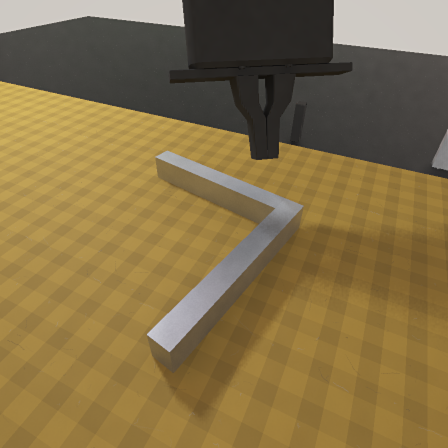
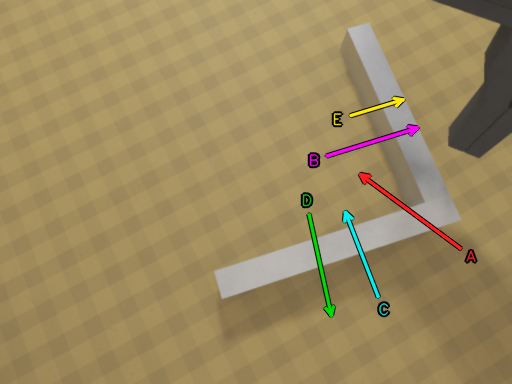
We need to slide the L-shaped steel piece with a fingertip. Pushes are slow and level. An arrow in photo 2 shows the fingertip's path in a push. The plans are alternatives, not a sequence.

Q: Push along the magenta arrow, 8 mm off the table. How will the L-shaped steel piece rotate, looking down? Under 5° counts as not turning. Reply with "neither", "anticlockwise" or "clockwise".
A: clockwise

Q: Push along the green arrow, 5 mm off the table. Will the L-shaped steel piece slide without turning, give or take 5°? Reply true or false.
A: false

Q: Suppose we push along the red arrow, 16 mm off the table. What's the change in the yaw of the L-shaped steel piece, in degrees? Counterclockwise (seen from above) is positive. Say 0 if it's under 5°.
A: 22
